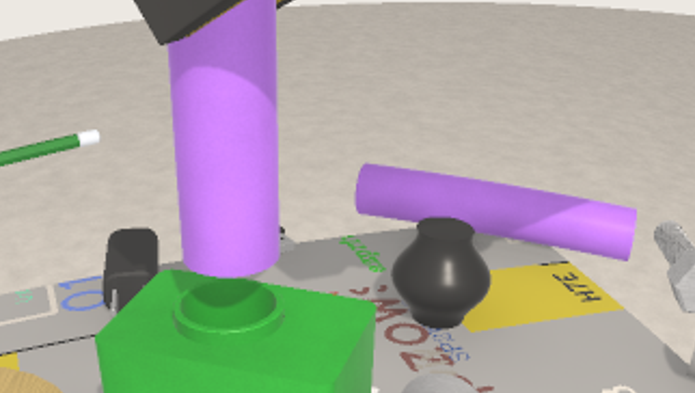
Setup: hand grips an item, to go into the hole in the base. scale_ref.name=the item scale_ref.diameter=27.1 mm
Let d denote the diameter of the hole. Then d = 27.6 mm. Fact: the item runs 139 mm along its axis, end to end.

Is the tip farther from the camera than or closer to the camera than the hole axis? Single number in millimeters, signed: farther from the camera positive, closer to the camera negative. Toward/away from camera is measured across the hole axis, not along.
3.8
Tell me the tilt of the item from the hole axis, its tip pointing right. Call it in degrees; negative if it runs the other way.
0
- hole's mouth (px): (228, 303)
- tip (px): (231, 255)
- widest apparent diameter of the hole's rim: 97 px
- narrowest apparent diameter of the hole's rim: 47 px
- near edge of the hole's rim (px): (229, 327)
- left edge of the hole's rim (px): (179, 305)
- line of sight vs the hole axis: 61°
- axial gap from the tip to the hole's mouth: 13.3 mm
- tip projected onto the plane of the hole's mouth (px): (233, 296)
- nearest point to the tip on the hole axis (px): (226, 261)
